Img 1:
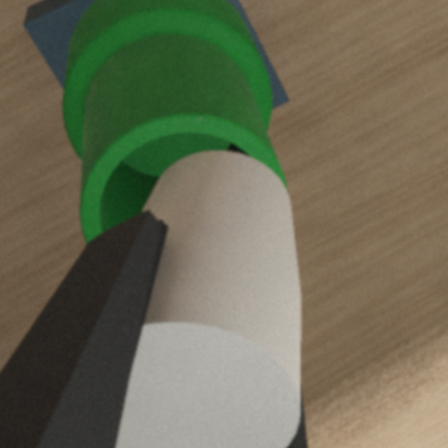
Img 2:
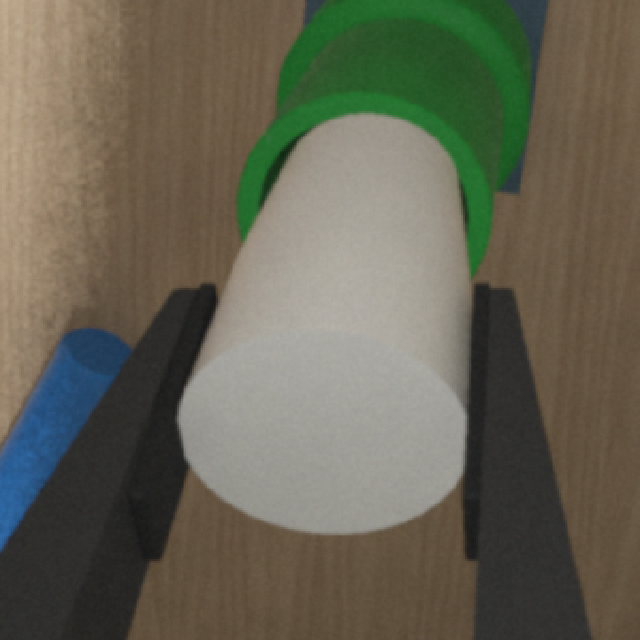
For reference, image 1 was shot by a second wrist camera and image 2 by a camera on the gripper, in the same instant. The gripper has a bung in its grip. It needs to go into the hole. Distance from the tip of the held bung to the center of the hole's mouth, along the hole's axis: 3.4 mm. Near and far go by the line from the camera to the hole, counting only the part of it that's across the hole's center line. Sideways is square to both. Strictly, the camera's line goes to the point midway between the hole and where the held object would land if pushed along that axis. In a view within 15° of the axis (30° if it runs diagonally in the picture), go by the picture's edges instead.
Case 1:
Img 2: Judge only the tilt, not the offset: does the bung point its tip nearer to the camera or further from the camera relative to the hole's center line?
nearer

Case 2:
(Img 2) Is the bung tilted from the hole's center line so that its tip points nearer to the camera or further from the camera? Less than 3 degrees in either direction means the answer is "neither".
nearer

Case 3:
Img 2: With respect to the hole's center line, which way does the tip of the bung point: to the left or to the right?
left

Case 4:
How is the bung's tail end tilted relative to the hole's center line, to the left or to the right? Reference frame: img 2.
right

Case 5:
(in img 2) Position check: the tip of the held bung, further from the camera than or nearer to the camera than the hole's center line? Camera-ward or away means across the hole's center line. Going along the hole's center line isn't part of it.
nearer

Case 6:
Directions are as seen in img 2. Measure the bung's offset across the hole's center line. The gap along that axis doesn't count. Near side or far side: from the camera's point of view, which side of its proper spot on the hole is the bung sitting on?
Near side
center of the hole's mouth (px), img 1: [186, 210]
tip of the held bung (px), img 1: [221, 208]
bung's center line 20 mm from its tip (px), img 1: [207, 285]
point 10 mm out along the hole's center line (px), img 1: [191, 238]
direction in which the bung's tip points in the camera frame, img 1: [0.00, -0.51, 0.86]
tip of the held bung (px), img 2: [372, 186]
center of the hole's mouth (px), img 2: [363, 216]
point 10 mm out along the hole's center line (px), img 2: [352, 245]
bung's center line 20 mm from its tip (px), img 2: [354, 283]
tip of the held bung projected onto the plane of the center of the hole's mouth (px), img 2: [375, 177]
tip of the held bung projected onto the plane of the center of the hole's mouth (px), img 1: [219, 199]
